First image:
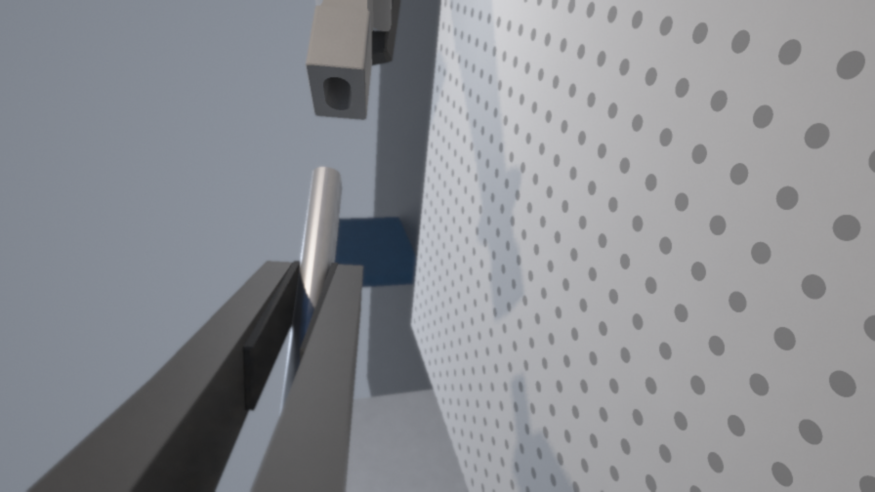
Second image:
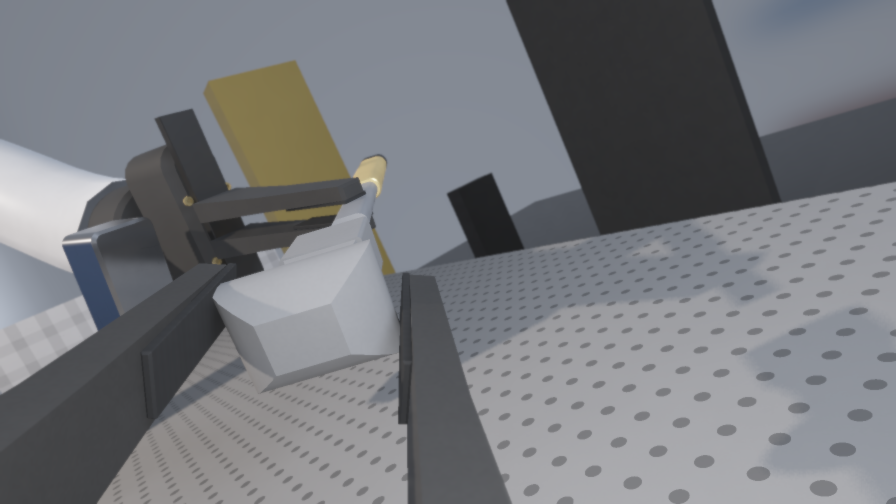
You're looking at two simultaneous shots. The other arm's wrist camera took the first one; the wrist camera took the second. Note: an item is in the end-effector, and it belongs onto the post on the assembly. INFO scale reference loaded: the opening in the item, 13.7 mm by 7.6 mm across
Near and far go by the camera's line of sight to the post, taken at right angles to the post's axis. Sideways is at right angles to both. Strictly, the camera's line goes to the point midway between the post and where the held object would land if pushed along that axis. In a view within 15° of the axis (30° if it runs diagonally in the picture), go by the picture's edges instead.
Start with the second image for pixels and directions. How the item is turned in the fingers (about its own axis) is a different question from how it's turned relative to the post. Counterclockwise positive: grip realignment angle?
-21°
